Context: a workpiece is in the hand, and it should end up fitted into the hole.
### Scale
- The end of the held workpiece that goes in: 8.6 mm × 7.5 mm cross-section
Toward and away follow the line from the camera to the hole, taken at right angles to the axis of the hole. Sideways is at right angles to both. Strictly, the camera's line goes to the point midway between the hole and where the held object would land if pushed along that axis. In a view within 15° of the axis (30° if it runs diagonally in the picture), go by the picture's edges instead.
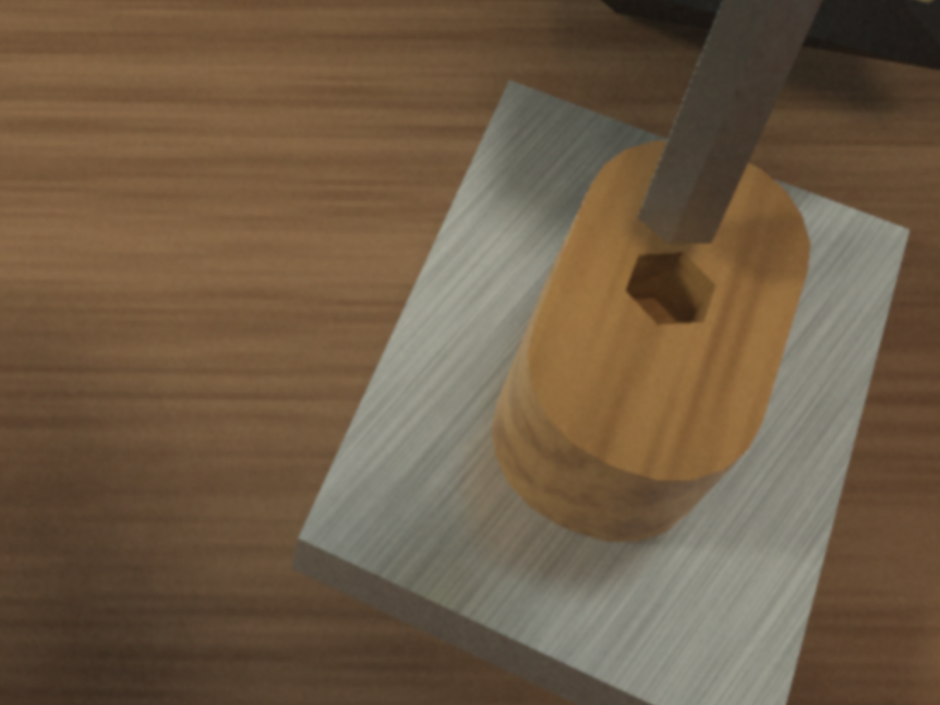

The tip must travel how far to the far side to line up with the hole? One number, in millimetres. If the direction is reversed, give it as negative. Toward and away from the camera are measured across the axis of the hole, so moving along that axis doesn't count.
-3.6

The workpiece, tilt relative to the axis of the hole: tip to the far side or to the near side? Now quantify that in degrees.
15° to the near side

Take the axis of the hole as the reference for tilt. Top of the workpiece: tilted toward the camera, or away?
Away

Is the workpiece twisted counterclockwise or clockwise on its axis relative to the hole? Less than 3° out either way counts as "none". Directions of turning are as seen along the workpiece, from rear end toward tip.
none
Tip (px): (676, 221)
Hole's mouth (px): (670, 287)
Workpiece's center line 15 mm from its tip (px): (725, 106)
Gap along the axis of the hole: 5.6 mm
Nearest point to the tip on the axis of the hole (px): (687, 261)
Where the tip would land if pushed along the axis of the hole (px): (660, 249)
